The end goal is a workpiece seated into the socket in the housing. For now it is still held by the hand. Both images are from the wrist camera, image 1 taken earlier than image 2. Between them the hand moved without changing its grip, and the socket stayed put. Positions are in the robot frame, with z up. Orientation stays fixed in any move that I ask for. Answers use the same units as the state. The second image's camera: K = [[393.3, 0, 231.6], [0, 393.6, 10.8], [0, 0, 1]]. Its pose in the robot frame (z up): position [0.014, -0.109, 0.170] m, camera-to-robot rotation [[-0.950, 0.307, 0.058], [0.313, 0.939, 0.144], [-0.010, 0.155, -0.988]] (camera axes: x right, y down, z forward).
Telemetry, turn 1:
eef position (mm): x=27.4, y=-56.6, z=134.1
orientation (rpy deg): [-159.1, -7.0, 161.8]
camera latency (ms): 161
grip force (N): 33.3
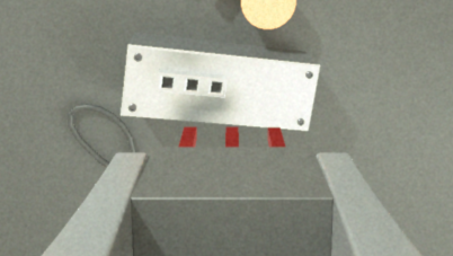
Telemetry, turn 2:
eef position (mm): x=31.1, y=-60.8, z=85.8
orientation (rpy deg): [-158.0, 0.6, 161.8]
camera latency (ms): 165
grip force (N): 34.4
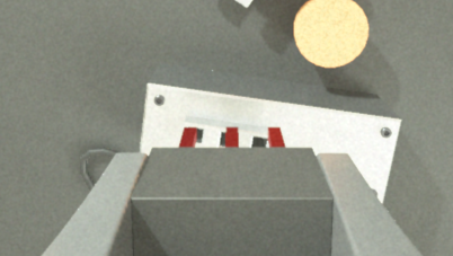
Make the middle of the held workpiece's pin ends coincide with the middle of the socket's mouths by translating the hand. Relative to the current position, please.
x=7.6, y=16.2, z=-29.8
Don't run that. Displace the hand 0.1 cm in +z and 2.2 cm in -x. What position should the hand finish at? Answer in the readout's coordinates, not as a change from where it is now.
x=9.1, y=-60.8, z=86.8
